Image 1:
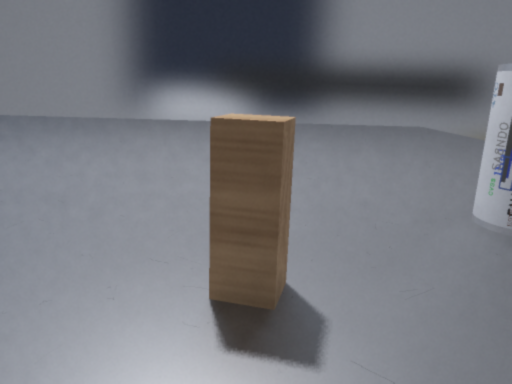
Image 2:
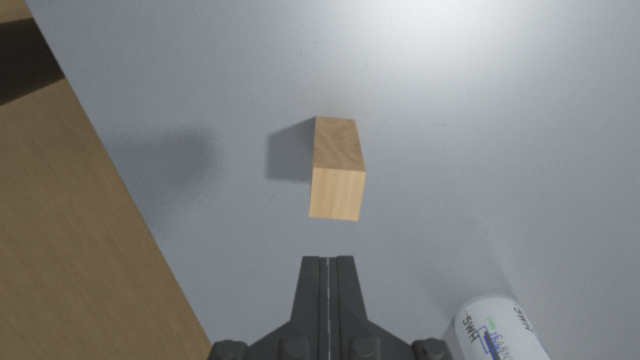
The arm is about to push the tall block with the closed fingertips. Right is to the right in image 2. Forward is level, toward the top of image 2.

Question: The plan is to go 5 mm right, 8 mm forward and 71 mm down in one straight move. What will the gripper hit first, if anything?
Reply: Nothing
